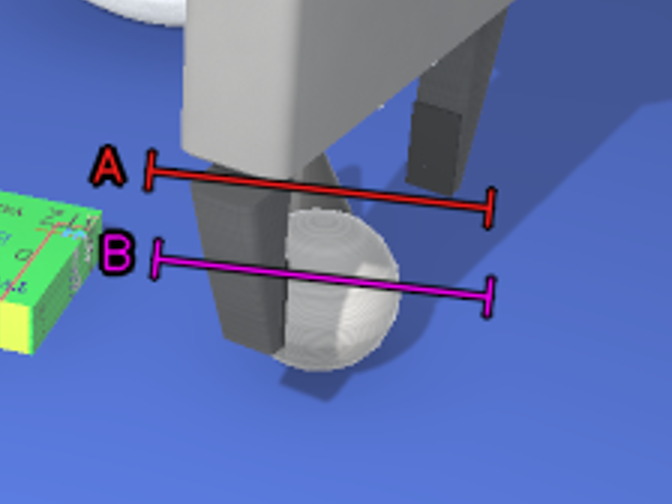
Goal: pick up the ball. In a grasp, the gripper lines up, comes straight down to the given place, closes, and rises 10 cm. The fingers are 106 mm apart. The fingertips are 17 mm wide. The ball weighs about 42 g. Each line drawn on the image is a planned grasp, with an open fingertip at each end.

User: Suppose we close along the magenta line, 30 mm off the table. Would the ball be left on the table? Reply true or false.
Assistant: false
